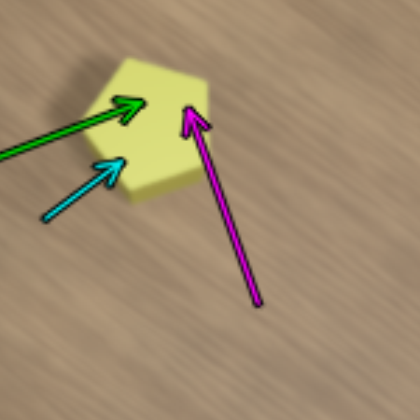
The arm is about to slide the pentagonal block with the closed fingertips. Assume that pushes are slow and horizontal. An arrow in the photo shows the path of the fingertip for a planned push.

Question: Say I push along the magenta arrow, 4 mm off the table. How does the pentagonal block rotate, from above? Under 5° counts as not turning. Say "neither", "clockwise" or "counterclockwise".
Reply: counterclockwise
